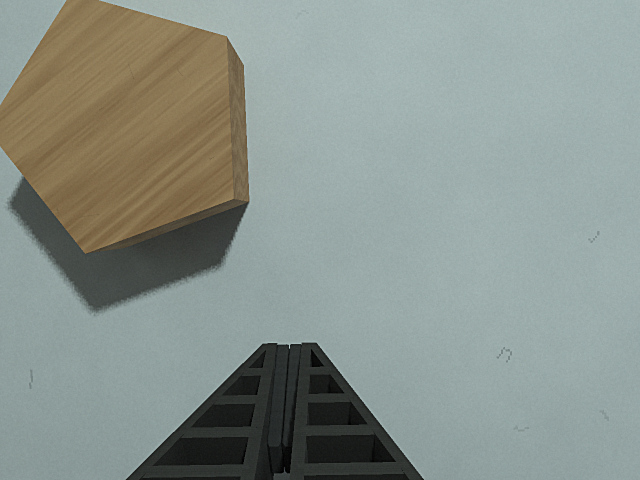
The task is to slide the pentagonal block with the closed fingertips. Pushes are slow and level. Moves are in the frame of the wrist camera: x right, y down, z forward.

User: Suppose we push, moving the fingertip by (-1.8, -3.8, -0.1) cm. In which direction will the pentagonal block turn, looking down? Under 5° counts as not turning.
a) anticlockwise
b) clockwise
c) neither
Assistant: a

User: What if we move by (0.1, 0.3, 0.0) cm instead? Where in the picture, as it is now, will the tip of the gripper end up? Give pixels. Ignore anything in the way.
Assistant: (297, 370)

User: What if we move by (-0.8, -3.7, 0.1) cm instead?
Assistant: (253, 181)

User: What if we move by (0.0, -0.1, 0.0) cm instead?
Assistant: (290, 351)
